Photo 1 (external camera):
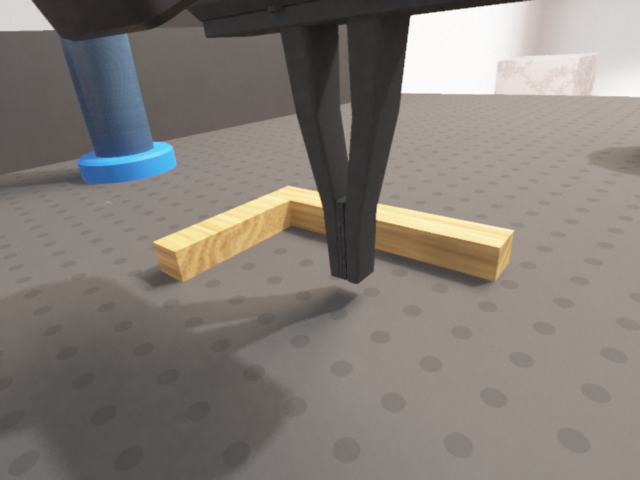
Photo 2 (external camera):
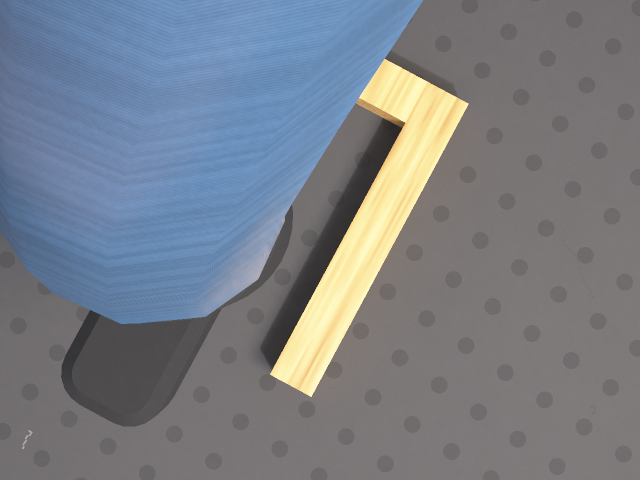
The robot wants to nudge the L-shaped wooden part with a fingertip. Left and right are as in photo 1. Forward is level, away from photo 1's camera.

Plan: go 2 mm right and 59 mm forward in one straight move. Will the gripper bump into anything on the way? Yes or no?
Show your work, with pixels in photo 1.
Path of the gripper's tip: (352, 272) to (347, 219)
Height above the table: 10 mm to 10 mm
After 45 mm, a finger hits the L-shaped wooden part at (356, 215).
Answer: Yes
